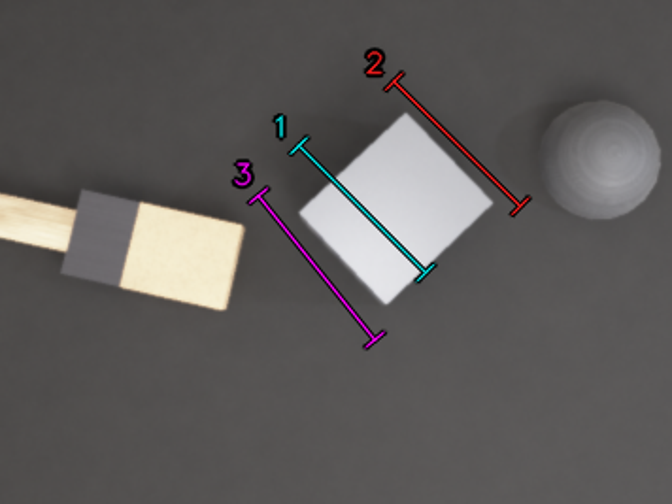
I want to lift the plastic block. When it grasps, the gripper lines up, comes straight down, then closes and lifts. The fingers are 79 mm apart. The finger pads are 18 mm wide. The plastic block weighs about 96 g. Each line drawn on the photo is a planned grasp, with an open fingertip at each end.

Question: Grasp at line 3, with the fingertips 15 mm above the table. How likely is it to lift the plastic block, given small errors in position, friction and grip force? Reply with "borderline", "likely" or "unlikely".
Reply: unlikely
